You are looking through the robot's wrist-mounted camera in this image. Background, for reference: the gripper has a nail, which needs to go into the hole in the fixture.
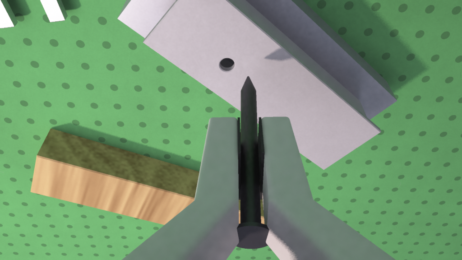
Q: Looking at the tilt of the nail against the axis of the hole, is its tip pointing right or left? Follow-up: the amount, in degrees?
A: 2° right
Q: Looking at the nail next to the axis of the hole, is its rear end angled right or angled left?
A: Left
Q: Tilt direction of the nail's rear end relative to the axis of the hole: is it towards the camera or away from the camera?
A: Away
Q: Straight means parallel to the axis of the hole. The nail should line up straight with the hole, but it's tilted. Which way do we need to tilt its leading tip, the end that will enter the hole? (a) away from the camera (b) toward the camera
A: a
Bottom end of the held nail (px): [248, 76]
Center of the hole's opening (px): [227, 65]
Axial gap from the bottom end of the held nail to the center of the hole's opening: 8.6 mm
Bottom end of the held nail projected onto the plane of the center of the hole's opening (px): [247, 63]
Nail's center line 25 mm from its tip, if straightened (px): [251, 122]
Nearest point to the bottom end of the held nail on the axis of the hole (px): [227, 78]
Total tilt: 6°
